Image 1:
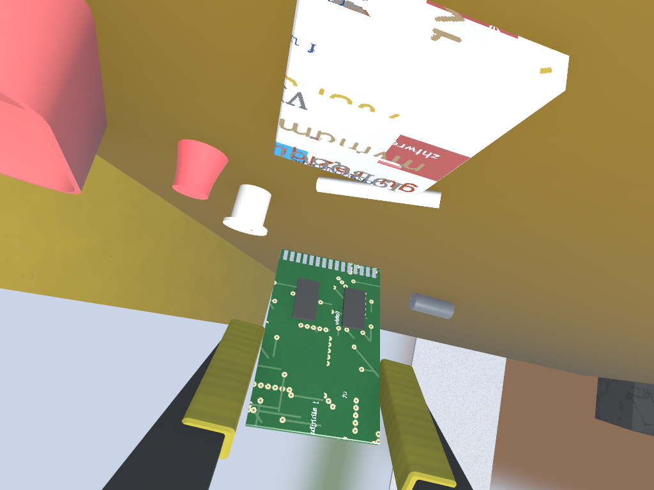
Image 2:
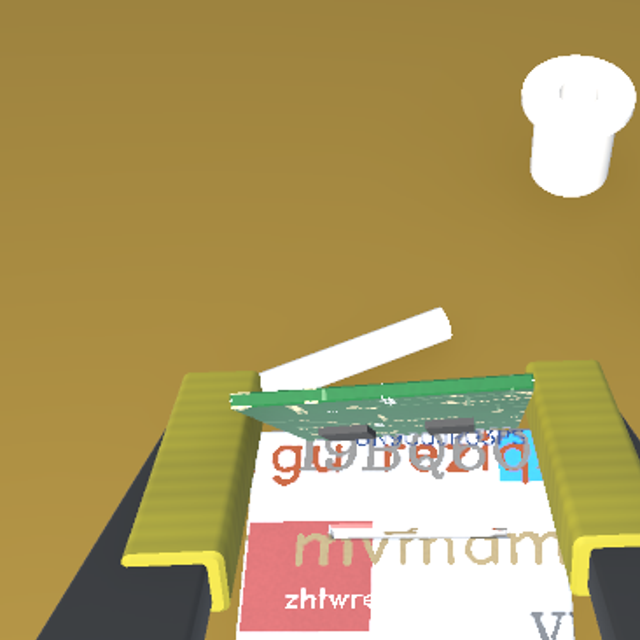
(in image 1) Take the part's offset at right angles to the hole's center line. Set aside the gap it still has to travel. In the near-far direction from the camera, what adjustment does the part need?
Move it farther from the camera.
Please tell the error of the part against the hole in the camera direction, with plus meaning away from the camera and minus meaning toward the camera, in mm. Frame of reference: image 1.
-1.0 mm
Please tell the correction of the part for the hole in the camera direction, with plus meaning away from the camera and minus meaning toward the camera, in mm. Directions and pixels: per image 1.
+1.0 mm
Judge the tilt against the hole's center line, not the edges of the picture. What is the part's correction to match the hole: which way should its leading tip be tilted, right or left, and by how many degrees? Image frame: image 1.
Right, 6 degrees
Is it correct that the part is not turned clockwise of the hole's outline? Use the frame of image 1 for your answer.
Yes
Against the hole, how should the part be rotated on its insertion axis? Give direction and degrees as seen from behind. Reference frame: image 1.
Clockwise 3°
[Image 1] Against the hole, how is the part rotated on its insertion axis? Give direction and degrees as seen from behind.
Anticlockwise 3°
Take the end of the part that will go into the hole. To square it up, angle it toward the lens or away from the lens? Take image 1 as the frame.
Toward the lens
